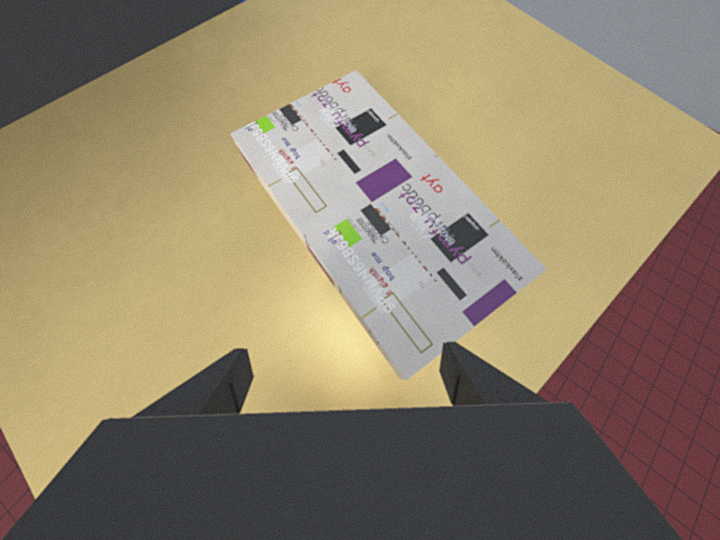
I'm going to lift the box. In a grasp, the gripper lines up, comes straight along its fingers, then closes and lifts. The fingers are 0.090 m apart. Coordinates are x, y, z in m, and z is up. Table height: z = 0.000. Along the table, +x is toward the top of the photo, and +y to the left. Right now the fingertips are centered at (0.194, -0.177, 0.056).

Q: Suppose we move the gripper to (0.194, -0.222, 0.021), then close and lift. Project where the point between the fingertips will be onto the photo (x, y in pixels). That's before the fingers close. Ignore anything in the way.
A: (424, 361)

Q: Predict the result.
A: It slips out as the fingers close.

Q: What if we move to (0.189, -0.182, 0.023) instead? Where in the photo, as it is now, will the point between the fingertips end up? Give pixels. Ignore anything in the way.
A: (357, 370)
